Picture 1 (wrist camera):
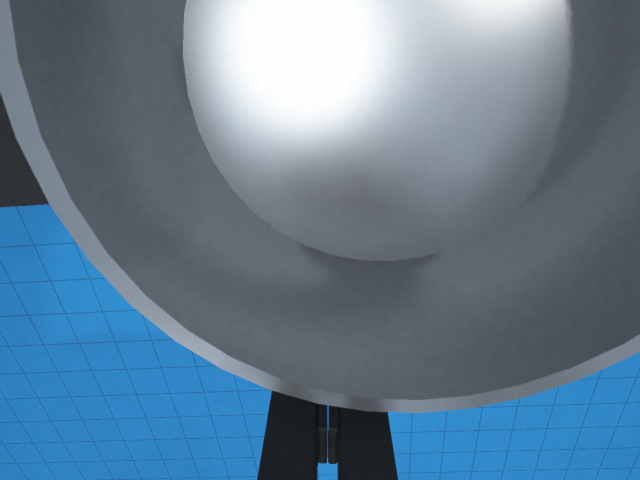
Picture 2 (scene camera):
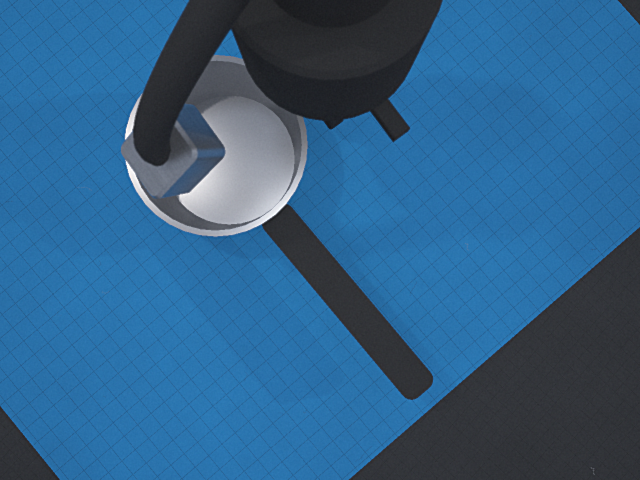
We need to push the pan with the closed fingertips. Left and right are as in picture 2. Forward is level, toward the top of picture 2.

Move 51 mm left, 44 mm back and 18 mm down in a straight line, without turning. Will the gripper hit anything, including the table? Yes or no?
Yes
